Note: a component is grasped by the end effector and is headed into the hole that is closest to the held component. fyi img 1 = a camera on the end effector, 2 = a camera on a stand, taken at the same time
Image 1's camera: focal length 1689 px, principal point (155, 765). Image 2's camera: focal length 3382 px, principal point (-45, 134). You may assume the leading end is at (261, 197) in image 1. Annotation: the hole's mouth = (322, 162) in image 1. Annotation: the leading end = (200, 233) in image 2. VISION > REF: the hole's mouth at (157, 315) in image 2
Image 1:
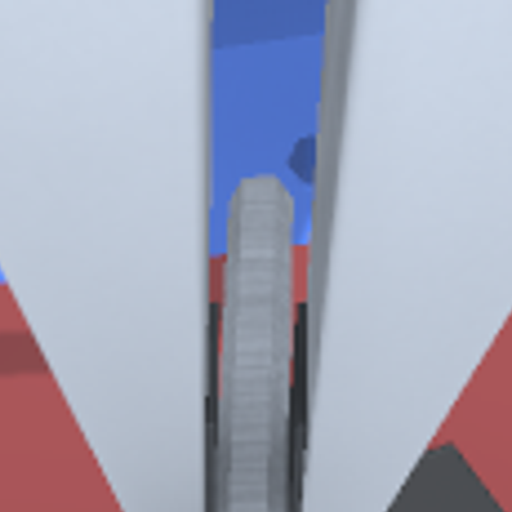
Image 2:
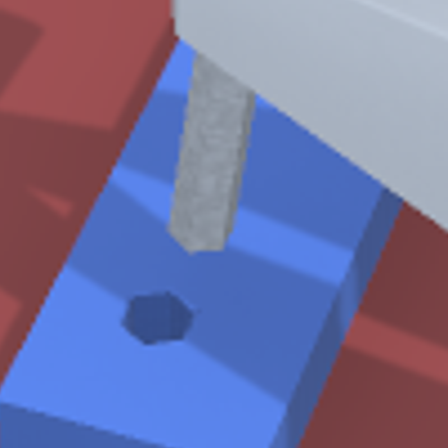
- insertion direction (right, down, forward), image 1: [0.00, -0.88, 0.47]
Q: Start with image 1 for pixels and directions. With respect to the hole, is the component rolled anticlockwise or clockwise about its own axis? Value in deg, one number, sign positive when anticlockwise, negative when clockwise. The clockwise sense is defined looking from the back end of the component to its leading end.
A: -3
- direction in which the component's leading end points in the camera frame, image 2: [-0.06, 0.70, 0.71]
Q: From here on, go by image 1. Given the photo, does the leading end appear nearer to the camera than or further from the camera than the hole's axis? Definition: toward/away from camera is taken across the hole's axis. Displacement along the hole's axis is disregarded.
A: nearer
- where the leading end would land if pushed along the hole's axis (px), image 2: (200, 276)
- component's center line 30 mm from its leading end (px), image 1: (252, 454)
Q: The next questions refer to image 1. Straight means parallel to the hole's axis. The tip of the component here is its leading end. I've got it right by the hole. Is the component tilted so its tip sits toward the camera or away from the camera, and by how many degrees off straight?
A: Tip away from the camera, 6°
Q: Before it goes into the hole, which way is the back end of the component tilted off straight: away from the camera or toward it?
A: The back end is tilted 6° toward the camera.
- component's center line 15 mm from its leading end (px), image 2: (221, 104)
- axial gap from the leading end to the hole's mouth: 5.3 mm
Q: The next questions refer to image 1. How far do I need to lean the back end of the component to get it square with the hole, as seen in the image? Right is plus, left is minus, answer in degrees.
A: 3°
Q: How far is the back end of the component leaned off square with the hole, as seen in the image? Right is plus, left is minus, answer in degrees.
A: -3°
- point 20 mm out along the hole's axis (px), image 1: (334, 339)
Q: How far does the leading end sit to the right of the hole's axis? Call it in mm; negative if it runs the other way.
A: -5.4
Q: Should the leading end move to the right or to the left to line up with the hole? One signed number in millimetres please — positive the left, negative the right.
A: -5.4
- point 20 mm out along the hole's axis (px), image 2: (152, 145)
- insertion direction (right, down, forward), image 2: [0.06, 0.70, 0.71]
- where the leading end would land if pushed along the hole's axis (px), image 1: (259, 153)
